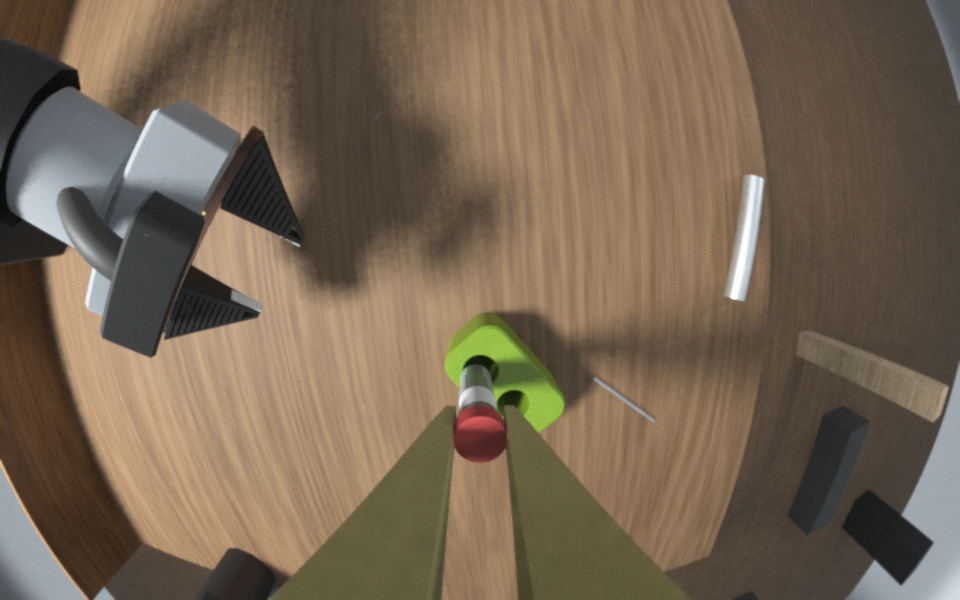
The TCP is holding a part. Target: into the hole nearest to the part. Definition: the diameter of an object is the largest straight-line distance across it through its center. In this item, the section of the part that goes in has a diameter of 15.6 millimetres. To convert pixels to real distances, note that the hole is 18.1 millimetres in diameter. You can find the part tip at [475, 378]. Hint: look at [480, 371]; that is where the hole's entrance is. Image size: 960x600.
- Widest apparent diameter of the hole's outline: 34 px
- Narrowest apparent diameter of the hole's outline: 32 px
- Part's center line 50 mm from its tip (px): [478, 420]
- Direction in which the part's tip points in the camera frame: [-0.04, -0.12, 0.99]
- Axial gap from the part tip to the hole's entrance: 3 mm
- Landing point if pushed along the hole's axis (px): [475, 375]
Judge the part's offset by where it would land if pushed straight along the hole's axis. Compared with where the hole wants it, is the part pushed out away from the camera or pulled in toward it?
Pushed out
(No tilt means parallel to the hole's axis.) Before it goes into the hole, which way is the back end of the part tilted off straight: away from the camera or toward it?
The back end is tilted 3.5° toward the camera.
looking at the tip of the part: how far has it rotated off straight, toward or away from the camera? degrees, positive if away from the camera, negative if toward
+3.5°
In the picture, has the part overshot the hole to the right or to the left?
It has overshot to the left.
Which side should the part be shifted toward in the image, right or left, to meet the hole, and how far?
Right, 3 mm
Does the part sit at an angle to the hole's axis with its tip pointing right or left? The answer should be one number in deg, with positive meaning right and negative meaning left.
-1.4
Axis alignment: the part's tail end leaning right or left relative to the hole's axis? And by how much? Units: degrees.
Right, 1.4 degrees
